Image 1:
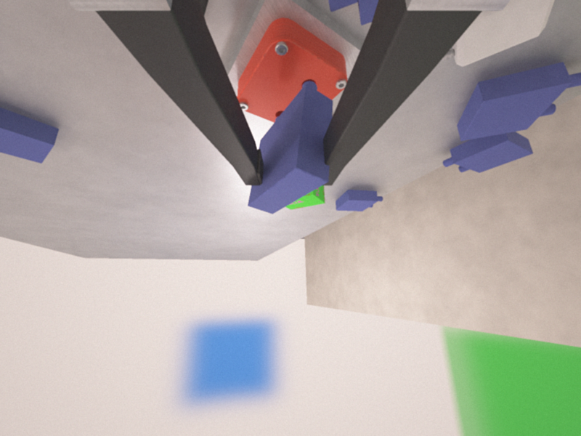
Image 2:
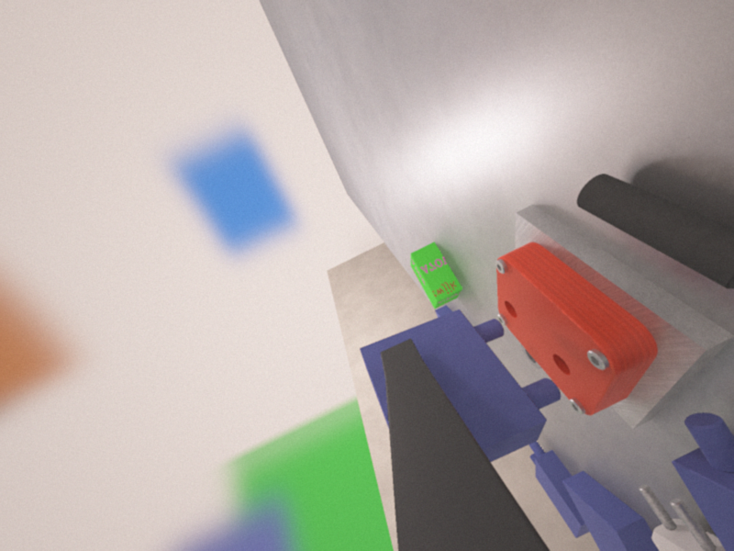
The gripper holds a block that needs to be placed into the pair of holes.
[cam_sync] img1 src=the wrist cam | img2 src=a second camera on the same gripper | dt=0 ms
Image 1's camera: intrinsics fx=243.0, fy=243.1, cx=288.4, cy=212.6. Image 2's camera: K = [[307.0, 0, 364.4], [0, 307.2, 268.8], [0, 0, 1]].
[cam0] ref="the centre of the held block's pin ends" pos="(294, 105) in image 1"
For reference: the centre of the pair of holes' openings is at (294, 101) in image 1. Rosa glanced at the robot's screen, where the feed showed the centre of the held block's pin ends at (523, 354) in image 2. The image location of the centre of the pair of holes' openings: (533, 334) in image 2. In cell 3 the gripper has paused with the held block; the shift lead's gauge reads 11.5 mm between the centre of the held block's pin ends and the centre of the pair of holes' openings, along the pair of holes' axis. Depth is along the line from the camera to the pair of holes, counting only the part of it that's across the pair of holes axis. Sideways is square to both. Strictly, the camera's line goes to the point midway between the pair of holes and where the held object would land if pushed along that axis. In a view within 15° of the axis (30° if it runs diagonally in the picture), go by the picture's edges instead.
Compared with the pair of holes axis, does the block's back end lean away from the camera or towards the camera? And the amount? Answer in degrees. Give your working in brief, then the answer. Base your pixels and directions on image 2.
If it were straight, the block would be seen about 73° from end-on
It's seen about 64° from end-on
Its back end leans 73 - 64 = 9° towards the camera, so its tip points away from the camera
Final answer: towards, 9 degrees
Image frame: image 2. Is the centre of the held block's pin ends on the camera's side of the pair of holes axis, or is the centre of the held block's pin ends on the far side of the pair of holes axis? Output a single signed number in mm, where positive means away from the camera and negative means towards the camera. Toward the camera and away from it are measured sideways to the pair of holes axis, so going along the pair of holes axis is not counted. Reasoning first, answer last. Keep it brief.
Image 2: tip at (523, 354), pair of holes at (533, 334)
Image 1: tip at (294, 105), pair of holes at (294, 101)
Let g be the gap along the axis, d the offset away from image 2's camera, and s the offset downward in image 2
s ≈ 5.3 mm
In image 2 it looks 7.8 mm out along the axis: 0.94 g + 0.35 d - 0.01 s = 7.8
In image 1 it looks 0.1 mm across the axis (right is positive): 0.53 d + 0.85 s = 0.1
Solving: g = 11.4 mm, d = -8.3 mm
Final answer: -8.3
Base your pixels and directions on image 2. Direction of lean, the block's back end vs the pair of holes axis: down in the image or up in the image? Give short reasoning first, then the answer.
Tip at (523, 354)
50 mm back along its center line: (412, 401)
If it were straight, that would be at (414, 408)
The difference has a component of 7.3 px up in the image
At about 2.75 px/mm, that's 7.3 / 2.75 = 2.7 mm
Its back end leans asin(2.7 / 50) = 3° that way, so its tip points down in the image
Final answer: up
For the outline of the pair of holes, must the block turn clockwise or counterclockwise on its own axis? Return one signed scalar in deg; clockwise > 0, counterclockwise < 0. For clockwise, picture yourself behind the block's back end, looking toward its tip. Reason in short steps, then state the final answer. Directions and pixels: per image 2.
Across its tip, its midline runs from (493, 320) to (561, 398)
Matched to the pair of holes, that would run from (493, 319) to (561, 399)
So it's rolled about 2° counterclockwise
Final answer: 2
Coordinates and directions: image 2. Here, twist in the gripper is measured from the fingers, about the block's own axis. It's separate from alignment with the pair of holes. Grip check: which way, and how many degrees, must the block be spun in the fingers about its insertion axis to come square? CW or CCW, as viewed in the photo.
CCW 31°
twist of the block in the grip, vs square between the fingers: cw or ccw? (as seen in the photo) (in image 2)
cw
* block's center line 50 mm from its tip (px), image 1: (284, 175)
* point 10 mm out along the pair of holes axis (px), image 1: (294, 114)
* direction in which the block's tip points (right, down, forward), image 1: [0.11, -0.92, 0.38]
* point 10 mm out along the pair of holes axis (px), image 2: (513, 344)
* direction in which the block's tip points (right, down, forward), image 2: [0.93, -0.33, 0.12]
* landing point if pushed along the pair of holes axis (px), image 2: (548, 342)
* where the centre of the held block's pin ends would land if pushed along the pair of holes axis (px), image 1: (294, 89)
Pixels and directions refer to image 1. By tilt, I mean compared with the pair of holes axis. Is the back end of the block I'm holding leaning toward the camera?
Yes.
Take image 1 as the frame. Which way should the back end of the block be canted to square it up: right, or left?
It should be canted right.
